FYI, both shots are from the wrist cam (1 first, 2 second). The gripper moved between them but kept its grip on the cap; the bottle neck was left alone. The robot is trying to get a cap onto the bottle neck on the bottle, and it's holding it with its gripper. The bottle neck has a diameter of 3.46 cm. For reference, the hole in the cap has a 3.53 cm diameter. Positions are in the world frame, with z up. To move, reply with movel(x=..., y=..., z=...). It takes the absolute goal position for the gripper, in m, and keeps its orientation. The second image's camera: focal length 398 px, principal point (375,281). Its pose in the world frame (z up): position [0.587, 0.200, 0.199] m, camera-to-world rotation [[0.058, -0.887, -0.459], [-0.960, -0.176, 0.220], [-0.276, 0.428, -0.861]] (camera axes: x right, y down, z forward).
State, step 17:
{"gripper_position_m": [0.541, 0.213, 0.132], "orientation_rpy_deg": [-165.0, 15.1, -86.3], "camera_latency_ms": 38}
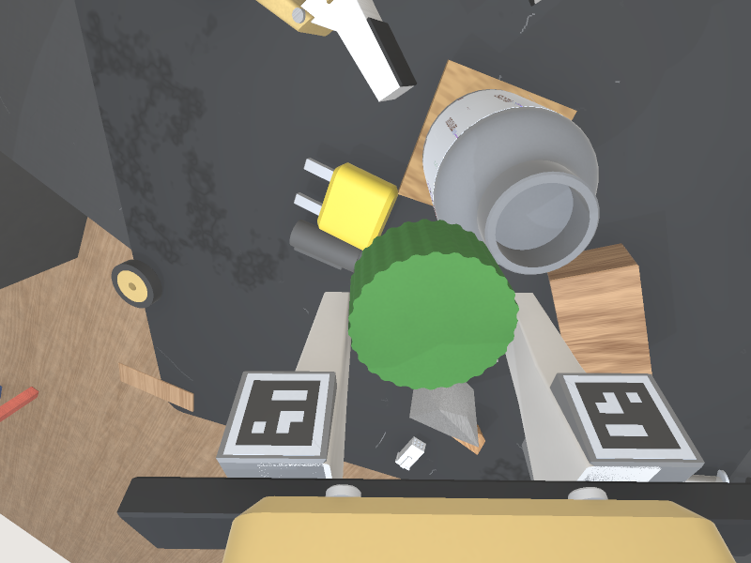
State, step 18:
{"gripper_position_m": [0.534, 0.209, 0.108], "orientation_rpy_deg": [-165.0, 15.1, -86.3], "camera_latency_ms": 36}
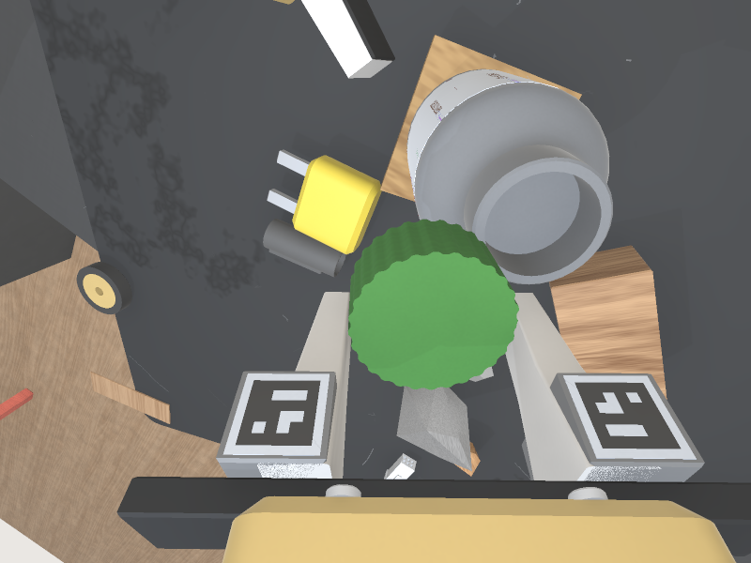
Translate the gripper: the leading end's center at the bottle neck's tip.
movel(x=0.553, y=0.182, z=0.100)

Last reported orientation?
[-165.0, 15.1, -86.3]
